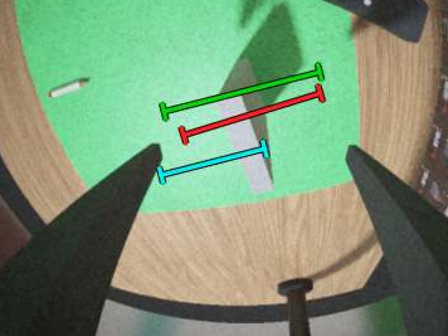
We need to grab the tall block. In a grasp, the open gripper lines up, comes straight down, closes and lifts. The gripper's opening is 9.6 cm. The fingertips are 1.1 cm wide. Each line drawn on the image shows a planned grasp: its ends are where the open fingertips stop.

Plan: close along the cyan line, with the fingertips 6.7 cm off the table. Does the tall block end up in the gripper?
No.
